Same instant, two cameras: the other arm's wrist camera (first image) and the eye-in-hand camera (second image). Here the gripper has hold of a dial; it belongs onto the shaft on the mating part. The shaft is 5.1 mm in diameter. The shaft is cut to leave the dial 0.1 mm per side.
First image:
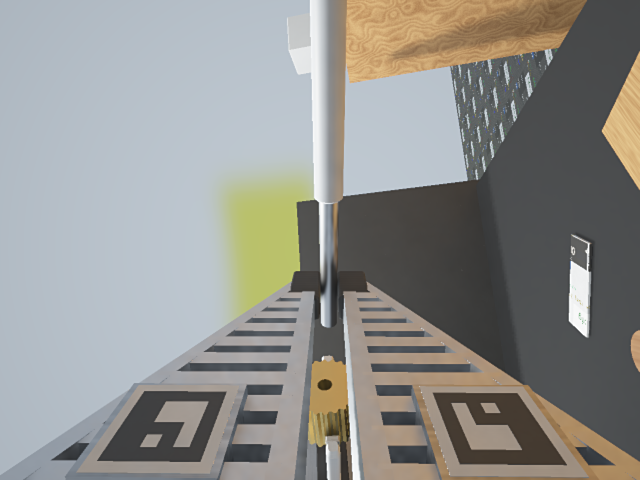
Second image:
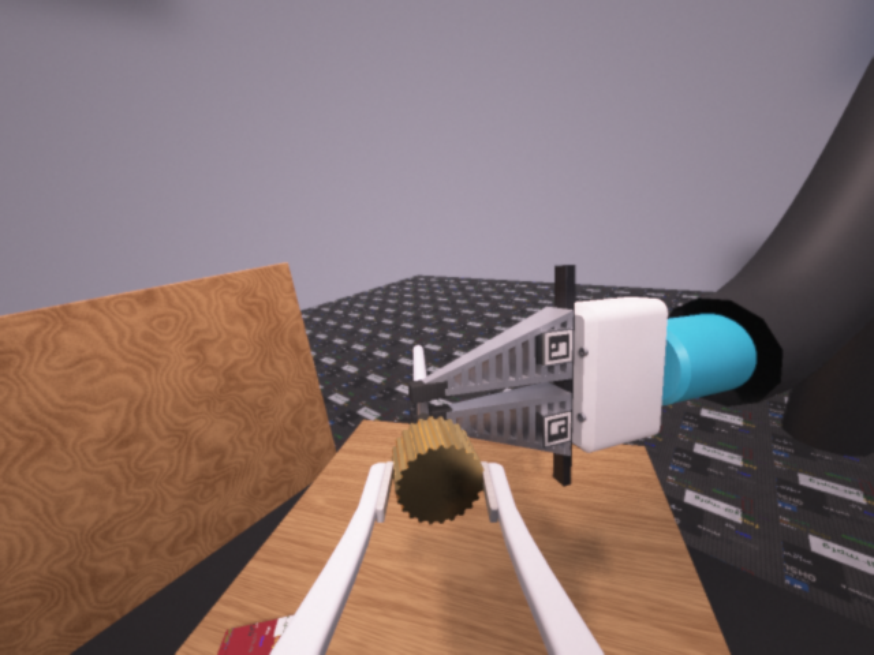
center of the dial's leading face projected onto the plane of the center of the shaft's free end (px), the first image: (324, 325)
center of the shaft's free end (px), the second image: (423, 418)
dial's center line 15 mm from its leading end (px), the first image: (328, 414)
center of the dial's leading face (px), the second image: (431, 452)
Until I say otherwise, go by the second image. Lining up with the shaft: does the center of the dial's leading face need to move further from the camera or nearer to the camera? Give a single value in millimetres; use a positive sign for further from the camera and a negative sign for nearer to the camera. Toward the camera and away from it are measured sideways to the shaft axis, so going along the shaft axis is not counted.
1.5
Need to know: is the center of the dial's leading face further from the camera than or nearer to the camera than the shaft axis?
nearer
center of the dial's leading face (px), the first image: (324, 384)
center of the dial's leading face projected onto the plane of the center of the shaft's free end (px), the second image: (427, 414)
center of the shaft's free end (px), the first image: (329, 321)
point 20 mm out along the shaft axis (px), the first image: (329, 364)
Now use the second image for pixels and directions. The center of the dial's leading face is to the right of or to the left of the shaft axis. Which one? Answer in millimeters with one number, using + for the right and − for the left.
1.7
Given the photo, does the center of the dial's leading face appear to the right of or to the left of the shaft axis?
right
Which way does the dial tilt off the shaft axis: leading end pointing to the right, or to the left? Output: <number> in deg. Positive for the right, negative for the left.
-7
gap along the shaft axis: 28.8 mm
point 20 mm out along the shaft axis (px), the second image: (425, 443)
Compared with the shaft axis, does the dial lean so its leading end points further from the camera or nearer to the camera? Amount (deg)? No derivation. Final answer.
nearer, 5 deg
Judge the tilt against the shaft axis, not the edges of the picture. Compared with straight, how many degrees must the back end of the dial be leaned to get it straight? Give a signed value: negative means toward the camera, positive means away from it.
-5°
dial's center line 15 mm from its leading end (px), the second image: (440, 484)
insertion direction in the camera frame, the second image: [-0.07, -0.17, 0.98]
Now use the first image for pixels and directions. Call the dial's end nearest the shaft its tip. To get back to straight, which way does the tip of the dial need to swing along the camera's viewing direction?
Toward the camera
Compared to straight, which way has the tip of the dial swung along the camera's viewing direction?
Away from the camera
